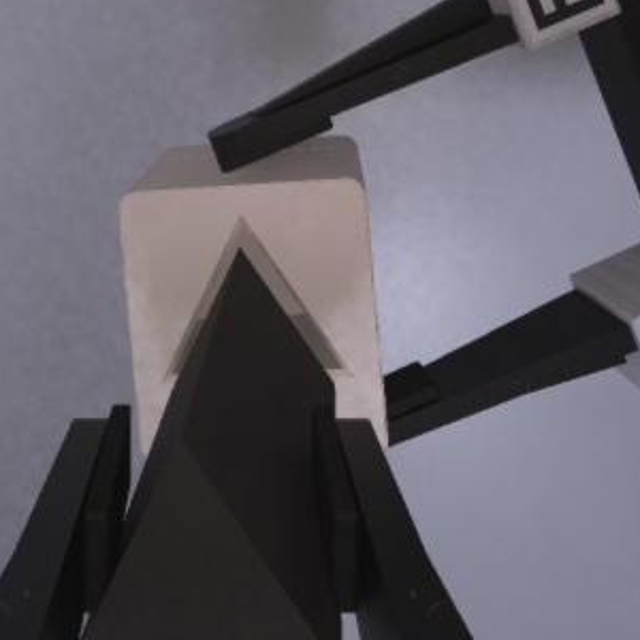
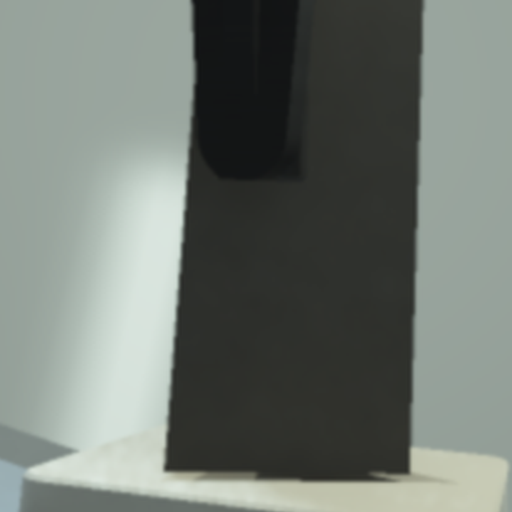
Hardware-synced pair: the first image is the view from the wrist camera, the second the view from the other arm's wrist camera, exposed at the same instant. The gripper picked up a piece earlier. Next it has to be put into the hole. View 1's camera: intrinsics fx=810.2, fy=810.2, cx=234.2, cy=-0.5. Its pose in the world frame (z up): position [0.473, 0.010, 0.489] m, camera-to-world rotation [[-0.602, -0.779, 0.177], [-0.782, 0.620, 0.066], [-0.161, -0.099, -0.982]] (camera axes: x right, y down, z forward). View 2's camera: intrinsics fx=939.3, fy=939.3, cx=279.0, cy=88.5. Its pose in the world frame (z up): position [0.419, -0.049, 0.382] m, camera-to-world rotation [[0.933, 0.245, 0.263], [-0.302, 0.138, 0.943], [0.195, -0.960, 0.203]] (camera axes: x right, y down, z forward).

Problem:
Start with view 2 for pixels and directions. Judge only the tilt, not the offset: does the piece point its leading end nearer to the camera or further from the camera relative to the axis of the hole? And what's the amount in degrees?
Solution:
0 degrees

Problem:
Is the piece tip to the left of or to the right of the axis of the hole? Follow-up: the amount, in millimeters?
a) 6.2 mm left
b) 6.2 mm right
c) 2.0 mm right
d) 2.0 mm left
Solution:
d

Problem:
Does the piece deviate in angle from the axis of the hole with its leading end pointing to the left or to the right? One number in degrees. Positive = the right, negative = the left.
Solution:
0

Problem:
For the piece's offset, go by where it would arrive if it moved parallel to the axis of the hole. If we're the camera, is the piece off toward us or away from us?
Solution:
away from us
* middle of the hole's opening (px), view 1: (251, 325)
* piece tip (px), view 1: (248, 340)
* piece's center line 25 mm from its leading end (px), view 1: (228, 433)
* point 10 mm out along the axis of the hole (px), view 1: (244, 356)
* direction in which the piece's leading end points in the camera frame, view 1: [0.11, -0.03, 0.99]
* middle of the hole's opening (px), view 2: (291, 464)
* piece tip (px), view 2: (272, 458)
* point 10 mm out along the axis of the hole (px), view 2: (296, 362)
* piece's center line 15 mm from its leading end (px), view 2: (281, 310)
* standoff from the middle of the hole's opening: 0.2 mm
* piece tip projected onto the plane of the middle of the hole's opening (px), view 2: (272, 460)
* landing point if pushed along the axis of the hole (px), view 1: (248, 339)
